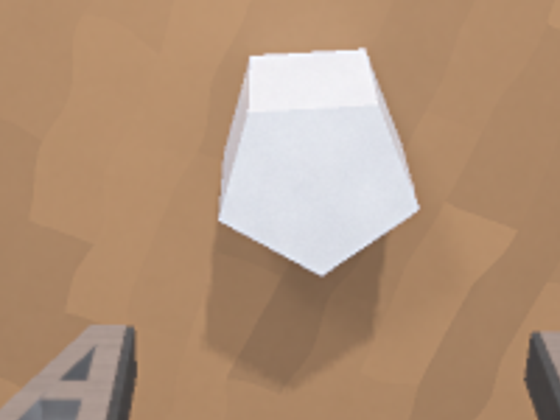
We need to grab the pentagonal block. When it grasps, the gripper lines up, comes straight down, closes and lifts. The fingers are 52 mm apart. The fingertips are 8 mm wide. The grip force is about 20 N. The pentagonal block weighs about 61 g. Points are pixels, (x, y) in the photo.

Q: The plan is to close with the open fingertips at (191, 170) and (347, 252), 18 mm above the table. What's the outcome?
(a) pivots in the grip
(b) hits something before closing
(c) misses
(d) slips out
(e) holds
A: e
